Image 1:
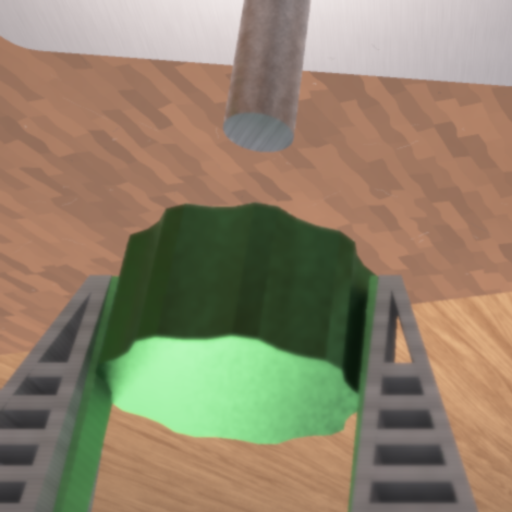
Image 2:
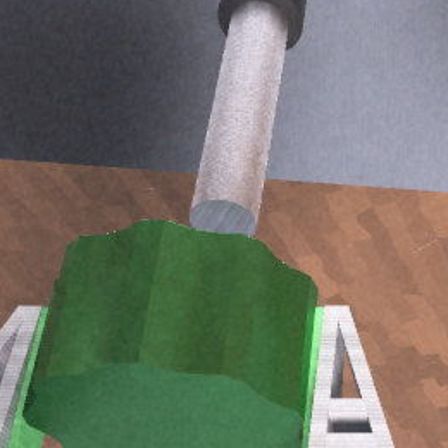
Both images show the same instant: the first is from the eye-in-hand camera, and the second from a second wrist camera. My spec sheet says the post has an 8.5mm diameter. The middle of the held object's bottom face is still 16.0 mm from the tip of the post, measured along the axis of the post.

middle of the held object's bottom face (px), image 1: (255, 269)
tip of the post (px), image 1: (258, 133)
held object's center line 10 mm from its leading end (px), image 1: (243, 342)
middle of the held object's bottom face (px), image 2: (192, 294)
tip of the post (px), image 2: (223, 222)
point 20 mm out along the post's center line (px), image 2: (199, 351)
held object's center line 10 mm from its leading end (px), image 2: (179, 372)
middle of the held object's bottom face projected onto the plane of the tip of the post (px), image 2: (212, 191)
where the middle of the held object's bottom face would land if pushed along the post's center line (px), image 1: (270, 158)

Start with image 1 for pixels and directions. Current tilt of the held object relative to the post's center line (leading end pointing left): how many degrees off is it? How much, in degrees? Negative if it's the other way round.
-1.3

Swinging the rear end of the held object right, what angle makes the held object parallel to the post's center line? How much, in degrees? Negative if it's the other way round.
1.3

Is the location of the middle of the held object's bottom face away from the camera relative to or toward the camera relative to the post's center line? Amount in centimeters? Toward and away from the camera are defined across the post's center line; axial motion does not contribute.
away, 0.54 cm

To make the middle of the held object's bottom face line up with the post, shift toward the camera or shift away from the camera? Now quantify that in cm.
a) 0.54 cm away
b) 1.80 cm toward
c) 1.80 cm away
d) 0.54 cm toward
d

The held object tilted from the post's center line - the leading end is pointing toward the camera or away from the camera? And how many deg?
away, 5.2°

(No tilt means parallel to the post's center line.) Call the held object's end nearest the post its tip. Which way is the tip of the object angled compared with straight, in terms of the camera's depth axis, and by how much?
Away from the camera, 5.2°

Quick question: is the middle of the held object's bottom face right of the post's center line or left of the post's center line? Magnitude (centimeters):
right, 0.19 cm

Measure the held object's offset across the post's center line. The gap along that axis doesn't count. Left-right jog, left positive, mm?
1.9 mm

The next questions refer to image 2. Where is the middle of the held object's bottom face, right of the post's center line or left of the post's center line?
left
